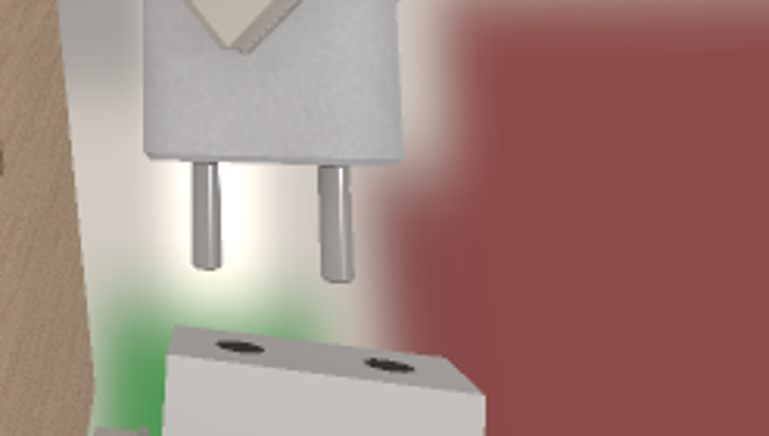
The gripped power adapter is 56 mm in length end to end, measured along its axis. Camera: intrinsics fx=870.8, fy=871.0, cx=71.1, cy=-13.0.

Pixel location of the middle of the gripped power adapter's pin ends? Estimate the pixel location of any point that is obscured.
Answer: (269, 274)
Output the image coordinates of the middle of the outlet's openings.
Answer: (313, 356)
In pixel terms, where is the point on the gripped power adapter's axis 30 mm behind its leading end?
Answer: (264, 61)
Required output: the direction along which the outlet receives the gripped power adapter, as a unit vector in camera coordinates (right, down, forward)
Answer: [-0.08, 0.98, -0.16]
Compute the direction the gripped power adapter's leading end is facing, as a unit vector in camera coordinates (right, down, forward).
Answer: [-0.01, 0.99, -0.17]
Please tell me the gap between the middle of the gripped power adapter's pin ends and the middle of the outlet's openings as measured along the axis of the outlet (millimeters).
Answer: 8.9 mm
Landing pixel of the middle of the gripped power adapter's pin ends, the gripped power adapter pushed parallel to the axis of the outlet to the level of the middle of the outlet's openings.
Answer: (266, 340)
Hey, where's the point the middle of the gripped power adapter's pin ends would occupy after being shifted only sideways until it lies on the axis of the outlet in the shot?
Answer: (315, 286)
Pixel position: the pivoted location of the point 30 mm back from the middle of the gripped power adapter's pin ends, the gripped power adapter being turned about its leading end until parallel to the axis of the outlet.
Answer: (279, 62)
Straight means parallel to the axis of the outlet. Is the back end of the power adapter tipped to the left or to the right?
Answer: left
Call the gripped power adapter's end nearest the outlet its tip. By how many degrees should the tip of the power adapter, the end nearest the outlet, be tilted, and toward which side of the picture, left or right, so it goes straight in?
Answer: 4° to the left
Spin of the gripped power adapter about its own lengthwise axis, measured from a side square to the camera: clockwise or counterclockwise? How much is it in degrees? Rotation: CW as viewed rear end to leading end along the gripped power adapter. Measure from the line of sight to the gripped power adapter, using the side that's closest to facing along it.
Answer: Clockwise, 19°
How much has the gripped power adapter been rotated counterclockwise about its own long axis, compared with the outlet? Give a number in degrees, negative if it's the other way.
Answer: -22
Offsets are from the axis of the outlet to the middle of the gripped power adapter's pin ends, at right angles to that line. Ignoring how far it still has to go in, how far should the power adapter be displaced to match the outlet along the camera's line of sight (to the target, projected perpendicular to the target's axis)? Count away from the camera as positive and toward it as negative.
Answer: -5.4 mm
